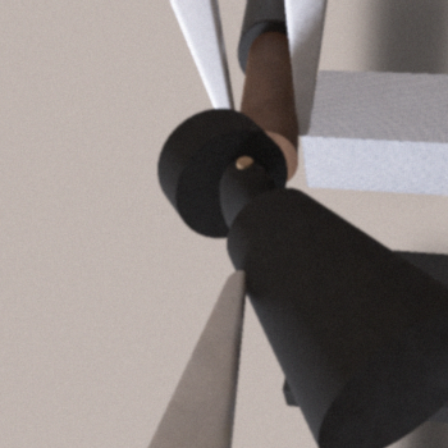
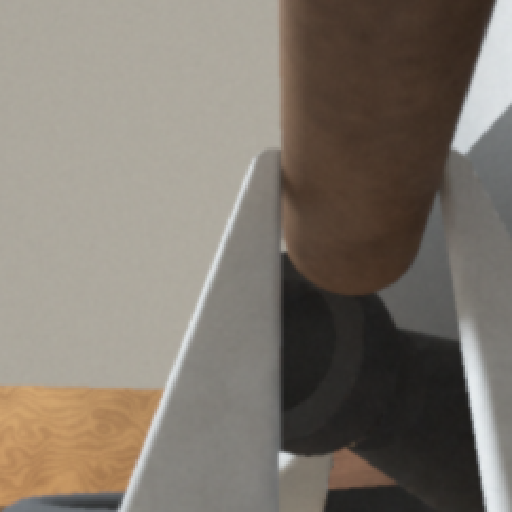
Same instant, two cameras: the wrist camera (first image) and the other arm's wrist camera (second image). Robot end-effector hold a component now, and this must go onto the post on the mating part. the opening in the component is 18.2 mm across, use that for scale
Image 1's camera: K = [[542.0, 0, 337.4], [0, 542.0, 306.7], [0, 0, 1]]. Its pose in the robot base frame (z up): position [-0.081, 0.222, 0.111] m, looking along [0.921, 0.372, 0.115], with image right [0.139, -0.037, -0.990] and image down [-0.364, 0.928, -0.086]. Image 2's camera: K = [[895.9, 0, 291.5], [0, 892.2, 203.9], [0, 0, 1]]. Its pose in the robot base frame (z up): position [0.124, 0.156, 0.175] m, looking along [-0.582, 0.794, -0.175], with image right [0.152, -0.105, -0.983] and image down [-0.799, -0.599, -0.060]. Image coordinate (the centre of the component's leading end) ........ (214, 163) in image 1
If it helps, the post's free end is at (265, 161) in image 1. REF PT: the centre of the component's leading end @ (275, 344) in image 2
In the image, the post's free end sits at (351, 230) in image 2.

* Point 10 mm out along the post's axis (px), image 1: (263, 183)
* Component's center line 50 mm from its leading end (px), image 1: (333, 301)
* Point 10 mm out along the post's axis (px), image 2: (347, 262)
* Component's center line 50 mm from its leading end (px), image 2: (423, 409)
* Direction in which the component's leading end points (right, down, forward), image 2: [-0.51, -0.35, -0.79]
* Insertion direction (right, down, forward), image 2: [0.00, -0.45, -0.89]
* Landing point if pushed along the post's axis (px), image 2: (273, 305)
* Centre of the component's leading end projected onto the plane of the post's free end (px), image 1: (220, 129)

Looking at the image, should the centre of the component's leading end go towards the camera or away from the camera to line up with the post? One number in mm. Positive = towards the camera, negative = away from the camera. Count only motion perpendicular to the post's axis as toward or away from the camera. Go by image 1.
-6.5

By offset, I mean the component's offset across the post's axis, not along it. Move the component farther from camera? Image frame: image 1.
Yes

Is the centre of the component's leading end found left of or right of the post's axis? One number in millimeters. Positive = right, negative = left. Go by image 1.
-12.0

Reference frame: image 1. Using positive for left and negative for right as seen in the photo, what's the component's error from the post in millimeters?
+12.0 mm

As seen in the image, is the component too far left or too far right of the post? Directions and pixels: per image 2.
Too far left

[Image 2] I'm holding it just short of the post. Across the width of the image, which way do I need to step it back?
To the right.
